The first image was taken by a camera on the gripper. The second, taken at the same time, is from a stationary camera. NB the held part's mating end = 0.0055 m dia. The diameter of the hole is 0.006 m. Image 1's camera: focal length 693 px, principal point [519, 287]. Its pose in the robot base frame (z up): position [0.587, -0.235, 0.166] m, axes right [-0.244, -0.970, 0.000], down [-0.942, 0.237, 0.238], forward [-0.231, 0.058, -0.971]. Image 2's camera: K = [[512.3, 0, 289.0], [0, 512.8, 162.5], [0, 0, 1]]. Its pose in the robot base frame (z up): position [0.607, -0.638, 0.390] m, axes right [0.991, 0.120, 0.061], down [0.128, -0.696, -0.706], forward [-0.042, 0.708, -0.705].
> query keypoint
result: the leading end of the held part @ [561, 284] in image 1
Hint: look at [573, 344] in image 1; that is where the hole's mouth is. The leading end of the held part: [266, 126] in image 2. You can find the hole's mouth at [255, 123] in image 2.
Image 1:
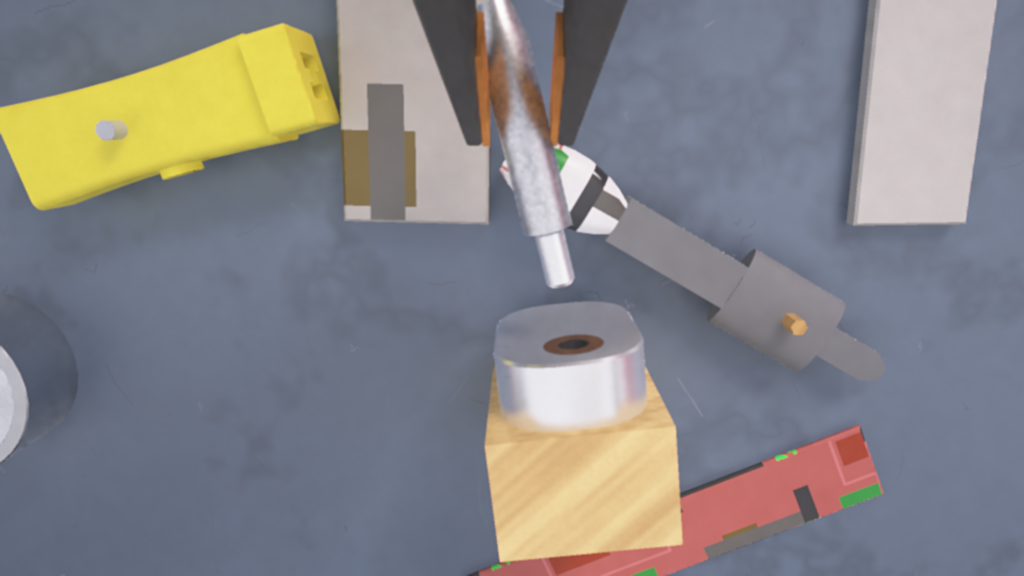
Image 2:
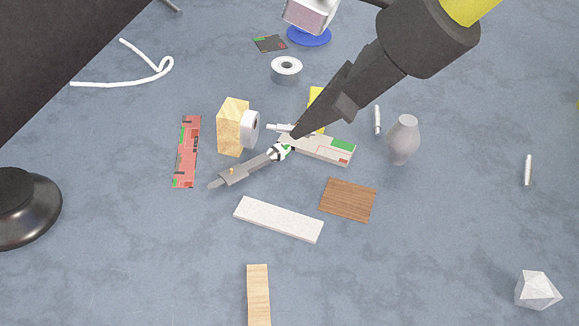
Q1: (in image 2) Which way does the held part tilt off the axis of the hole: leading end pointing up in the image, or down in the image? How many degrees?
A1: 5° down
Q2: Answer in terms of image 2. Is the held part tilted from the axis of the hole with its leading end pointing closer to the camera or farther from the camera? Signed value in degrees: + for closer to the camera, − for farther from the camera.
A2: 6
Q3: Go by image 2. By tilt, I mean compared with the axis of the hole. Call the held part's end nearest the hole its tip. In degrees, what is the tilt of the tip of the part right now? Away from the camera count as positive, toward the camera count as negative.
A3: -6°
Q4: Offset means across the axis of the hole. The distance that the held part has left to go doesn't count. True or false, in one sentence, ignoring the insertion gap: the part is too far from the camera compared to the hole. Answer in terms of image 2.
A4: True, it is too far from the camera.
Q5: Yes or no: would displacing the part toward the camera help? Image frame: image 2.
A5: Yes
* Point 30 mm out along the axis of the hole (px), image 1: [558, 189]
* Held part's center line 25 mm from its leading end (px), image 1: [530, 155]
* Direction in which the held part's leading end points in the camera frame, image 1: [0.24, 0.94, 0.22]
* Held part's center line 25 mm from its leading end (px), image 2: [290, 129]
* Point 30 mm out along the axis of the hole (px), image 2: [282, 130]
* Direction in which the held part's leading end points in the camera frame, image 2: [-0.99, -0.14, 0.04]
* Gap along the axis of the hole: 11.8 mm
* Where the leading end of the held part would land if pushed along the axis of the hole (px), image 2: [255, 123]
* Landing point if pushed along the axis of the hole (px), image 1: [567, 343]
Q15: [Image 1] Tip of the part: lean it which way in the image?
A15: Left
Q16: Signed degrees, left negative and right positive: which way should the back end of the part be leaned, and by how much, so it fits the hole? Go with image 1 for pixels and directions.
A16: +8°
